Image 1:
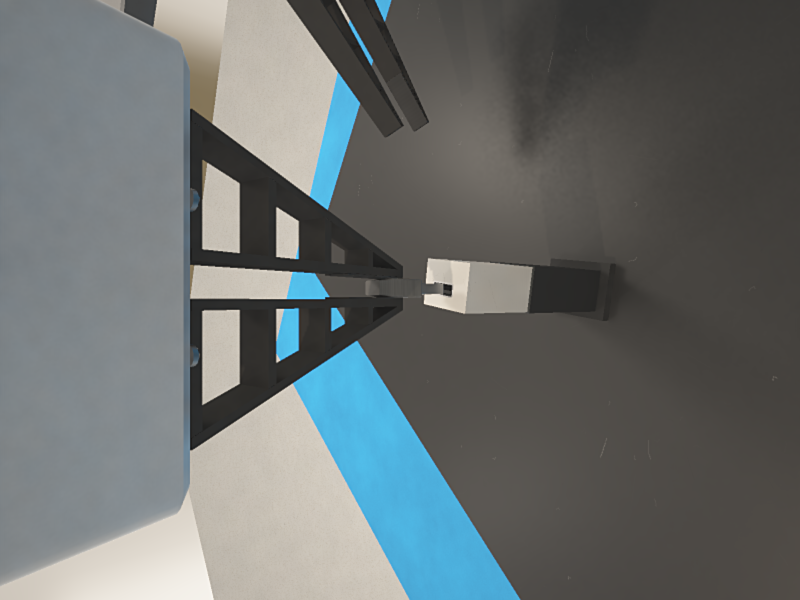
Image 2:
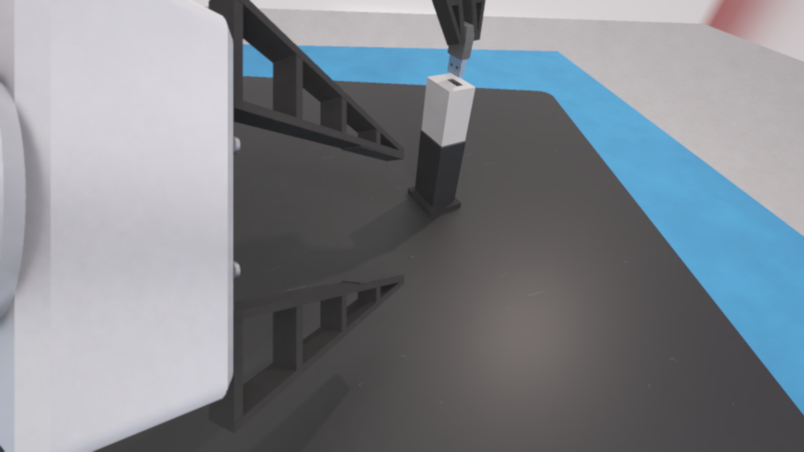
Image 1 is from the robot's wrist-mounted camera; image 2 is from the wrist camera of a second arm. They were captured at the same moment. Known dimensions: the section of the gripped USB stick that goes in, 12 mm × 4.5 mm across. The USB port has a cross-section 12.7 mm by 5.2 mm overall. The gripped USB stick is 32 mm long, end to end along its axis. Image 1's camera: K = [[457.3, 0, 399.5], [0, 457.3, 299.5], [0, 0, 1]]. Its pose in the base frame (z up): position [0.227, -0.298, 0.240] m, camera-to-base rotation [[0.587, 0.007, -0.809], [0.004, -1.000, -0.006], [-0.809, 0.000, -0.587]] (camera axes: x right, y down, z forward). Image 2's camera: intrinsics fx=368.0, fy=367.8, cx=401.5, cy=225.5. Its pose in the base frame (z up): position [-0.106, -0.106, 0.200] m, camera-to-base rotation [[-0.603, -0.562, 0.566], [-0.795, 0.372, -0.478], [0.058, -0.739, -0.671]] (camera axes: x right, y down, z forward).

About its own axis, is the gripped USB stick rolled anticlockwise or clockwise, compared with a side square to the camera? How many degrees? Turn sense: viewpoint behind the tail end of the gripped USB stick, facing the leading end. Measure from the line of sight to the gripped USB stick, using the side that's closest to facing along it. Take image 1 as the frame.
2° anticlockwise
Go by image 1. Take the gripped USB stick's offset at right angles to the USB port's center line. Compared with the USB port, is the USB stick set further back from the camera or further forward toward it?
Further forward
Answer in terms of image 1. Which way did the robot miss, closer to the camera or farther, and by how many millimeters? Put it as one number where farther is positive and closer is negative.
-1 mm
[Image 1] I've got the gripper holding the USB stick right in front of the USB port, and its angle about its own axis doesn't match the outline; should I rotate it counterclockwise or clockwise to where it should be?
Rotate it 8° clockwise.
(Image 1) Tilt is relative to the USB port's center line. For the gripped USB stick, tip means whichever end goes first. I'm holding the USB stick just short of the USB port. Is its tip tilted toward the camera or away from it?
Toward the camera.
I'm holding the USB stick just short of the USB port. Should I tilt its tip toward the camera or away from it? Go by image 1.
Away from the camera.
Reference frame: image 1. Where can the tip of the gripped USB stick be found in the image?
[435, 289]
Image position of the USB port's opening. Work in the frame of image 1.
[442, 289]
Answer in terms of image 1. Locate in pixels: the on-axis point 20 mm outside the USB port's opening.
[406, 288]
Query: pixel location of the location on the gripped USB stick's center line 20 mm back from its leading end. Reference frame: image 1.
[396, 288]
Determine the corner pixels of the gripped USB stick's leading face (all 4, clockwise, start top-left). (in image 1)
[427, 284], [443, 283], [443, 294], [427, 294]
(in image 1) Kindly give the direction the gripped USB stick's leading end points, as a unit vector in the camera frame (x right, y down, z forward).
[0.84, 0.01, 0.54]
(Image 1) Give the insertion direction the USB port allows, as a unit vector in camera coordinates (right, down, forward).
[0.81, 0.00, 0.59]
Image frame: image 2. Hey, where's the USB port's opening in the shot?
[454, 82]
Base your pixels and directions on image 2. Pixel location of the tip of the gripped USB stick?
[455, 73]
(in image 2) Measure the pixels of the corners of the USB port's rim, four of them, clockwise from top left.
[446, 79], [452, 78], [463, 85], [457, 86]
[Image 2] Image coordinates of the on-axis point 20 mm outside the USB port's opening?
[459, 51]
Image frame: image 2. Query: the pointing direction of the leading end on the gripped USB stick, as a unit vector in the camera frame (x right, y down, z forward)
[-0.08, 0.71, 0.70]
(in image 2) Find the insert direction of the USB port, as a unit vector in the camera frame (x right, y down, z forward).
[-0.06, 0.74, 0.67]
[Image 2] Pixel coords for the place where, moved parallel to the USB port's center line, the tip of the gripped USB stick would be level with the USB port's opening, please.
[453, 81]
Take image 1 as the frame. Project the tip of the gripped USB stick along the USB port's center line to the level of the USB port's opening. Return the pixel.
[444, 289]
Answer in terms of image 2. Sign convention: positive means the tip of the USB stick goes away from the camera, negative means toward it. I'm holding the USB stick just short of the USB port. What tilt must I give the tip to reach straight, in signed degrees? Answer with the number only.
-2
